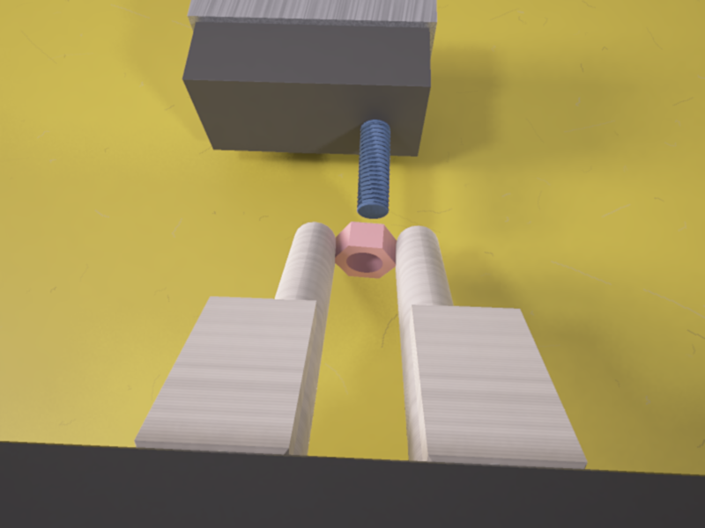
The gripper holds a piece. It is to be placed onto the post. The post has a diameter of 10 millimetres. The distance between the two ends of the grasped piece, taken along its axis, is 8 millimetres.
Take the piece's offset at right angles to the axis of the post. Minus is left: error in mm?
-1.5 mm

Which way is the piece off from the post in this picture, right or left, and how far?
Left, 1.5 mm

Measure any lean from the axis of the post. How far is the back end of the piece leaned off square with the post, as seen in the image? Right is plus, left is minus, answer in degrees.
-3°

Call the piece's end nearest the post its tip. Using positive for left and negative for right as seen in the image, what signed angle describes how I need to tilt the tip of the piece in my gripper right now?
3°

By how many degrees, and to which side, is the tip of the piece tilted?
3° to the right

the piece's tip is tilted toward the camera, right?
no

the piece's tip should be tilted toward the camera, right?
yes

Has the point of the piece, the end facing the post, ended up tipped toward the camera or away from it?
Away from it
